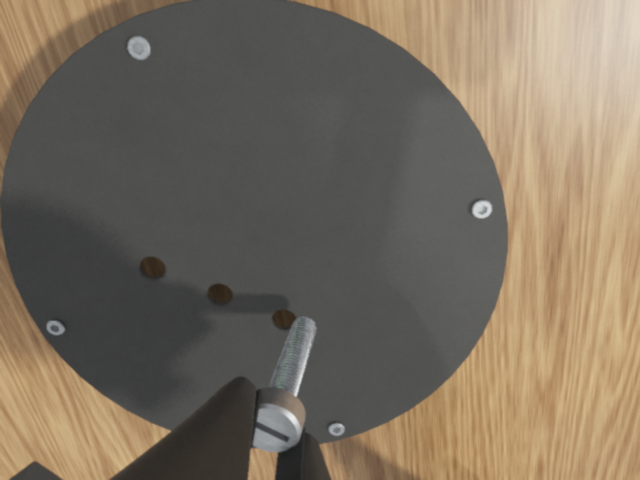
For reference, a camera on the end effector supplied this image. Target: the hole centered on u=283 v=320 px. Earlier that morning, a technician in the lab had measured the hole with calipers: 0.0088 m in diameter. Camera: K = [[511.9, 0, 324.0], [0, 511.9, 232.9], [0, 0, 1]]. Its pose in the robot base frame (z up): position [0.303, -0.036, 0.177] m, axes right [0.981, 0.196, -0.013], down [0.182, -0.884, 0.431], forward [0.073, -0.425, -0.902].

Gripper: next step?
Tilt the held part's tail end 8.2° right, pivoting on its tip. Move the held part 7 mm left and 8 mm farther from the camera. Then guide it straight in.

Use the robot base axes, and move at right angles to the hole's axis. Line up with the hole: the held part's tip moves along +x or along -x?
-x

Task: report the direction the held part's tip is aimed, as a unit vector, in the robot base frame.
[0.15, -0.02, -0.99]

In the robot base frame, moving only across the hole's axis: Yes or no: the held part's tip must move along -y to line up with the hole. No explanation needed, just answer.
Yes

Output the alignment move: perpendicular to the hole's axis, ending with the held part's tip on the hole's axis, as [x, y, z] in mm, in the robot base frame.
[-6.6, -8.9, 0.0]
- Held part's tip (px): x=304, y=326
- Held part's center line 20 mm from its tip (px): x=291, y=364
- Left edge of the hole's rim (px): x=271, y=319
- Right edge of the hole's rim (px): x=296, y=322
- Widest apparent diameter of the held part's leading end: 24 px
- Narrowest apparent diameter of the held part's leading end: 20 px
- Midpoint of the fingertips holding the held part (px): x=270, y=416
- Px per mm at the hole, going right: 2.8
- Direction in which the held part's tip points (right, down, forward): [0.15, -0.39, 0.91]

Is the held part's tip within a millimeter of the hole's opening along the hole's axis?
No
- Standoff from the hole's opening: 14 mm
